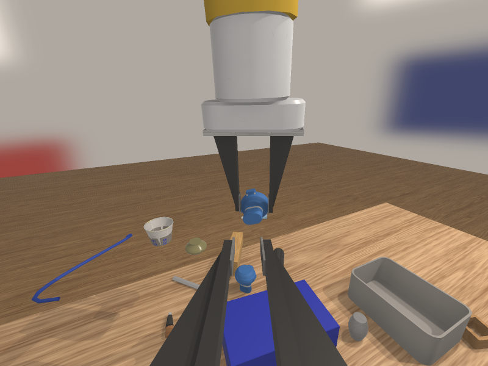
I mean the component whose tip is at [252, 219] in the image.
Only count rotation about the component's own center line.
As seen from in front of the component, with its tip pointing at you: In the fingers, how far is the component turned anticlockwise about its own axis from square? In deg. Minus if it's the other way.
15
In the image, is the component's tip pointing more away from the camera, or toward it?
Toward
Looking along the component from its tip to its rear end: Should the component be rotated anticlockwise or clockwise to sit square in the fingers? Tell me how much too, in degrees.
15° clockwise
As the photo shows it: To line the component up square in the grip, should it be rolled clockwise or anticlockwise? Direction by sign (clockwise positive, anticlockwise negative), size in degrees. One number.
15
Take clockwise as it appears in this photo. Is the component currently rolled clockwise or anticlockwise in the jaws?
Anticlockwise
